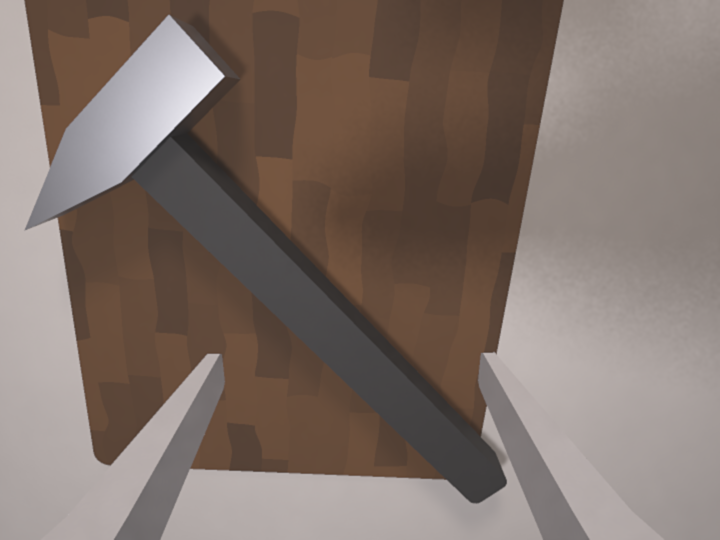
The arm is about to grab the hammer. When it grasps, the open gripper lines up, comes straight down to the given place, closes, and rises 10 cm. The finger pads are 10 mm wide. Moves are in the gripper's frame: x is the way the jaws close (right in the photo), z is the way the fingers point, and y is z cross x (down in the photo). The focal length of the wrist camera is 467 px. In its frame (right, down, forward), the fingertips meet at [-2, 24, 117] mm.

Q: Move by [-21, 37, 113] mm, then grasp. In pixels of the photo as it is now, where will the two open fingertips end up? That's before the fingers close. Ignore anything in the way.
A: [247, 311] and [374, 311]

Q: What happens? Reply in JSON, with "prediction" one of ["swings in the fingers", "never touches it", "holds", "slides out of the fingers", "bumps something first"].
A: {"prediction": "swings in the fingers"}
